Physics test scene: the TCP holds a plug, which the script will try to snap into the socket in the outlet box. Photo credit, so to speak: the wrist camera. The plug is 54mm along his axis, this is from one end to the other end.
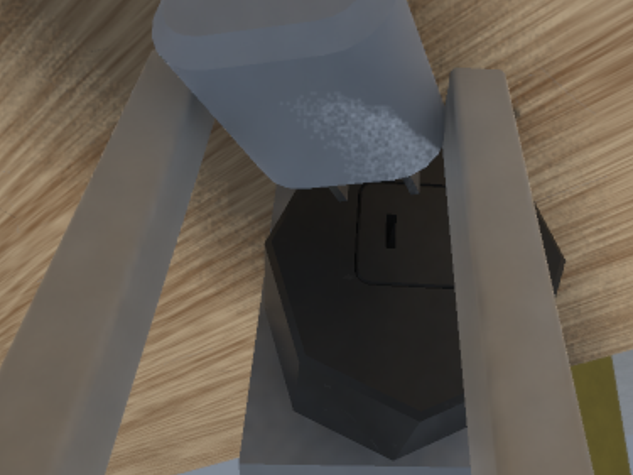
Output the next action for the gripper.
Tilt the plug's rear end 19° right and 10° farther from the camera, pivoting on its tip. Move the plug 10 mm right. Then slide it straight in.
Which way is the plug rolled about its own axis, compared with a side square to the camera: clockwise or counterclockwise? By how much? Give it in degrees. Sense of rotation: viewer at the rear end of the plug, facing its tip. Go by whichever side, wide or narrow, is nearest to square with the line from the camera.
Clockwise, 30°
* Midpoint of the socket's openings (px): (424, 233)
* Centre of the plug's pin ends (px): (380, 181)
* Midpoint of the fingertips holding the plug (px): (331, 94)
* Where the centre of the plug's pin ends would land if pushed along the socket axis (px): (371, 216)
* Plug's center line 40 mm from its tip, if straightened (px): (415, 37)
